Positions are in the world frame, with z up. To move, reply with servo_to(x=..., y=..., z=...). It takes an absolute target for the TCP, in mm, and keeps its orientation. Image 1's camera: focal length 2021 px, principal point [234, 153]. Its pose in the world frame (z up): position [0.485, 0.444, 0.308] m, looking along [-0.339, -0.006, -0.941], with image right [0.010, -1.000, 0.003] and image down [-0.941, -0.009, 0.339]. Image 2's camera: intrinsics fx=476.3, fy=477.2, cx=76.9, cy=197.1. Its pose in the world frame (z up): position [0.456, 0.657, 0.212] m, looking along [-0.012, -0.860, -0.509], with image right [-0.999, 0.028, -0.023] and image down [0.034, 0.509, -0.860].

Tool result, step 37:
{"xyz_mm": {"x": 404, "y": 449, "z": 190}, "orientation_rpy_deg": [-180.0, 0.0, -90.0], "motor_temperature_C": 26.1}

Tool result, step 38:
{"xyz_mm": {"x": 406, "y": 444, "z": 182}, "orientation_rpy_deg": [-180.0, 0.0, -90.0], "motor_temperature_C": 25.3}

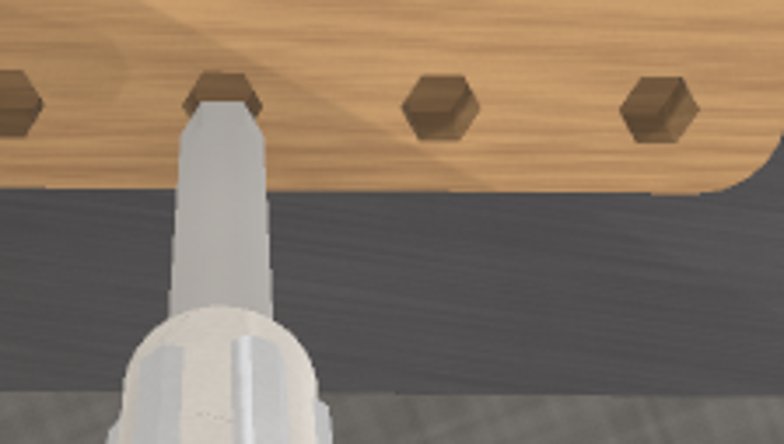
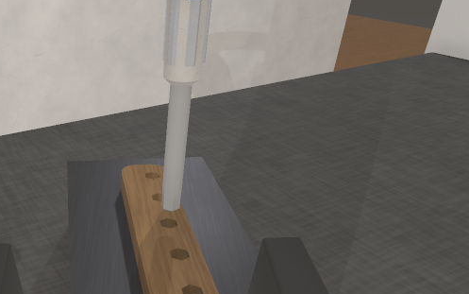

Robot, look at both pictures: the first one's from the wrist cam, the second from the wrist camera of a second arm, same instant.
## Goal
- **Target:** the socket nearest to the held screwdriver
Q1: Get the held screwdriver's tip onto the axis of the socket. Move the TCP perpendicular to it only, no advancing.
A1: servo_to(x=406, y=444, z=182)

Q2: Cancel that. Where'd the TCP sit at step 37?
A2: {"x": 404, "y": 449, "z": 190}

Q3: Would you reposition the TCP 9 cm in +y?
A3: servo_to(x=406, y=534, z=182)
